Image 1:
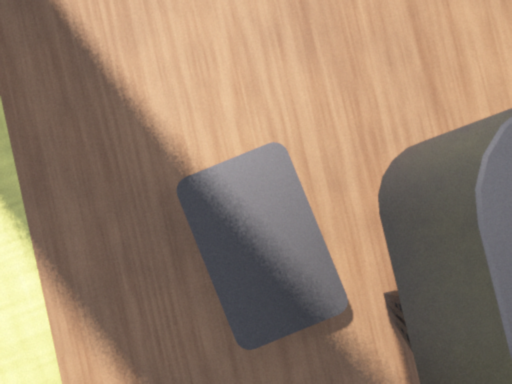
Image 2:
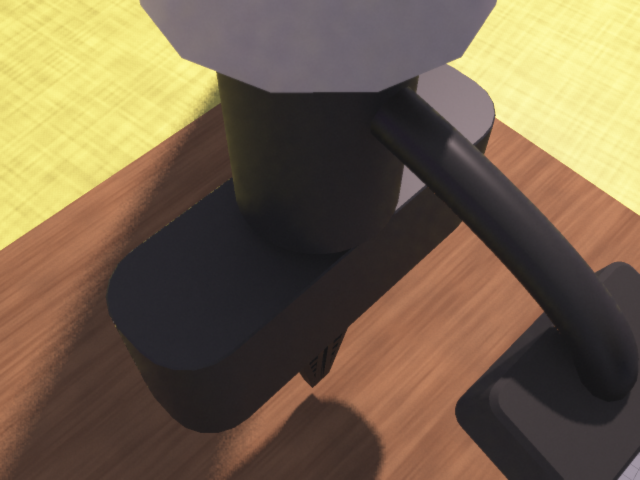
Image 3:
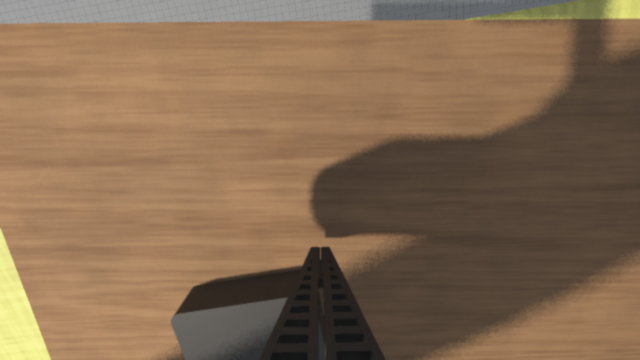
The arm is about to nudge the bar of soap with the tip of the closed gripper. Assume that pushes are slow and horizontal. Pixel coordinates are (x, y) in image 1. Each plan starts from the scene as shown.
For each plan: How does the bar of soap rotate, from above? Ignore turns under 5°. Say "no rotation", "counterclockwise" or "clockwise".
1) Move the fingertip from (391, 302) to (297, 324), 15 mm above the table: clockwise
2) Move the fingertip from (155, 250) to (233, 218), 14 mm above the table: clockwise
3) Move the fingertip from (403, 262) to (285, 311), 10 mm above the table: clockwise
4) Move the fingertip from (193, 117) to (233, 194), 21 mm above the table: no rotation
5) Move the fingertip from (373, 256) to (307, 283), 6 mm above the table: clockwise
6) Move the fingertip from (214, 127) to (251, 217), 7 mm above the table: no rotation
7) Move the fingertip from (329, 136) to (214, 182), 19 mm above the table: counterclockwise
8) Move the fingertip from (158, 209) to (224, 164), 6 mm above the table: clockwise
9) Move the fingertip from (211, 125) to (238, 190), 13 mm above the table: no rotation
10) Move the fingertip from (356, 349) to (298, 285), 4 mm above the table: no rotation
